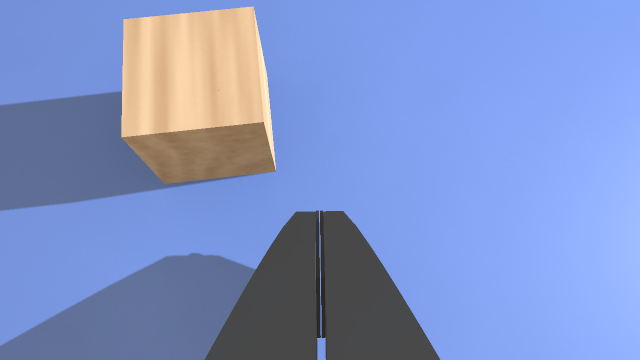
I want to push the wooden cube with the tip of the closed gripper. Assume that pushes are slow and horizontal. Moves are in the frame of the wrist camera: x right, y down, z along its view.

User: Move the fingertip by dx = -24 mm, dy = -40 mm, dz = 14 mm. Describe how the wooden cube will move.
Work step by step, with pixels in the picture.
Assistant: The push goes from (319, 238) to (231, 86).
In the picture, it goes mostly up.
The center of mass is at (205, 101).
The push's line passes right of the center of mass.
Pushing up, right of the center of mass, turns it counterclockwise.
Answer: It slides, and turns counterclockwise by about 35° (seen from above).

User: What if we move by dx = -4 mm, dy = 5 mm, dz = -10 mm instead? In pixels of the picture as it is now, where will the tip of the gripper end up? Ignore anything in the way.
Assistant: (301, 268)
